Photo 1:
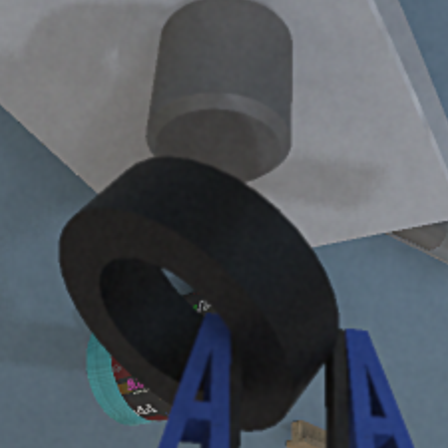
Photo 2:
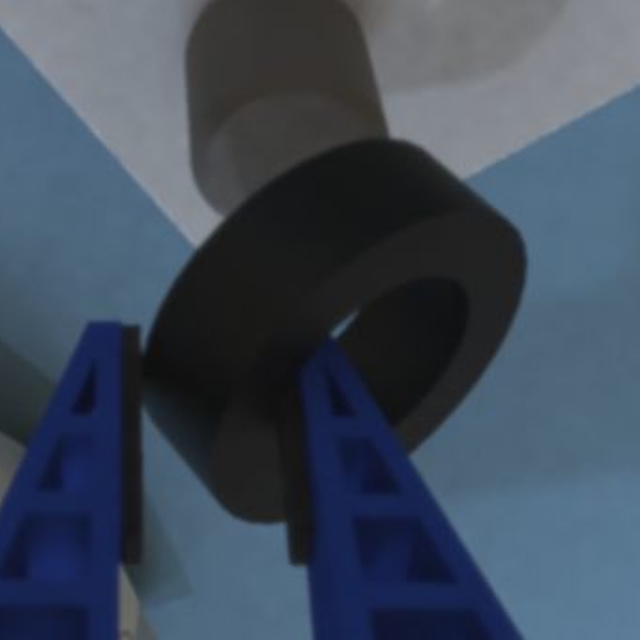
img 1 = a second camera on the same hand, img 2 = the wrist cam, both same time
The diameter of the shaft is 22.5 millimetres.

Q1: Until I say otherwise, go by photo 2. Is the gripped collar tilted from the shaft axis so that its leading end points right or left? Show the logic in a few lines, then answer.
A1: Leading end at (298, 295)
10 mm back along its center line: (363, 361)
If it were straight, that would be at (307, 364)
The difference has a component of 55.5 px right
At about 10.68 px/mm, that's 55.5 / 10.68 = 5.2 mm
Its tail end leans asin(5.2 / 10) = 31° that way, so its leading end points left
So: left
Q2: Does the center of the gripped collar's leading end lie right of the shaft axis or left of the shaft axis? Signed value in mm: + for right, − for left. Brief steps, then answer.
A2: Leading end at (298, 295), shaft at (291, 165)
Gap along the axis ≈ 21.6 mm
Pushed straight on, it lands at (279, 168)
Its miss has a component of 12.3 px left
Scale that way ≈ 9.07 px/mm
Offset = 12.3 / 9.07 = 1.4 mm
So: -1.4
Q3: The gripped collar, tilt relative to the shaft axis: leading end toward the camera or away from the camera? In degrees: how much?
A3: toward, 14°
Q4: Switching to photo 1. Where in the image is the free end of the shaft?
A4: (217, 149)
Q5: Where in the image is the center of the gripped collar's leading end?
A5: (219, 272)
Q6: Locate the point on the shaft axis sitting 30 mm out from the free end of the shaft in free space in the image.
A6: (205, 328)
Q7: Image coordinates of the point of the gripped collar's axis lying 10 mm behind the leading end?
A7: (176, 319)
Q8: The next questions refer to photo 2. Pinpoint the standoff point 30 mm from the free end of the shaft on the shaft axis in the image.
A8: (320, 349)
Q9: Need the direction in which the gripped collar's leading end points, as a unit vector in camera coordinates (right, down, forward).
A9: [-0.54, -0.54, 0.64]
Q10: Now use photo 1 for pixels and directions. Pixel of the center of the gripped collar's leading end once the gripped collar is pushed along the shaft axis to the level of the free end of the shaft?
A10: (226, 148)
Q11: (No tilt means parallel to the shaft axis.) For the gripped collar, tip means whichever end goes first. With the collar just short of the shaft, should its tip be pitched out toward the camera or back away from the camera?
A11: Out toward the camera
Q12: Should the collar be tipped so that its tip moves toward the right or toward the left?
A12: Its tip should move toward the left.
